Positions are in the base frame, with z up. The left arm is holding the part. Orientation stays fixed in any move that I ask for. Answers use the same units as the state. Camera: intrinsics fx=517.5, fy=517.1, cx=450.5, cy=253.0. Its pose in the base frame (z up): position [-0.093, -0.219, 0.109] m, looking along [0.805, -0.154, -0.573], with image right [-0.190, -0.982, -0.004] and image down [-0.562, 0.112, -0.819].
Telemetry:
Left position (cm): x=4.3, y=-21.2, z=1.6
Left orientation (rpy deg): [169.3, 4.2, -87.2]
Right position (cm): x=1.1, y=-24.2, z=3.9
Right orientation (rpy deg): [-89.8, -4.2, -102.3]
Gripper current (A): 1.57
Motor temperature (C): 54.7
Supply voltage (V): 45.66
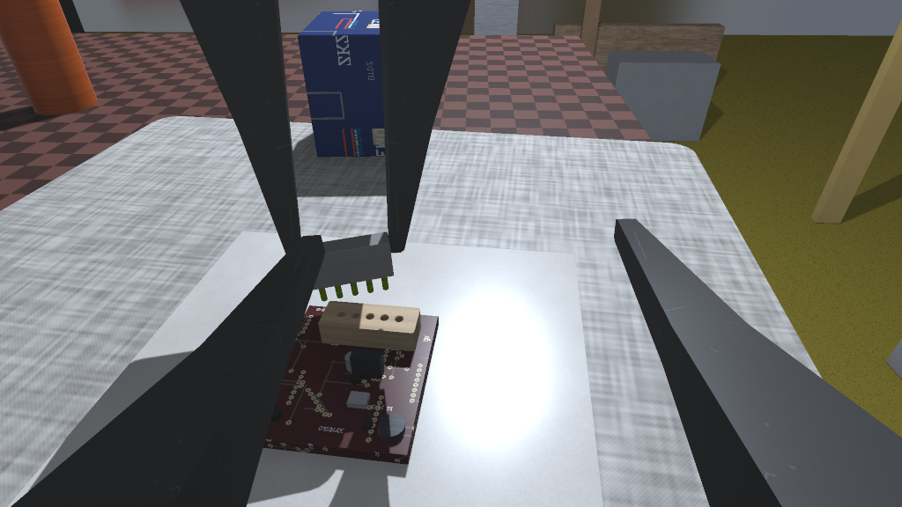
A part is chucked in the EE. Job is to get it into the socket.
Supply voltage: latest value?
45.66 V
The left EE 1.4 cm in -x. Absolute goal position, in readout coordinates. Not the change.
x=2.9, y=-21.2, z=1.6
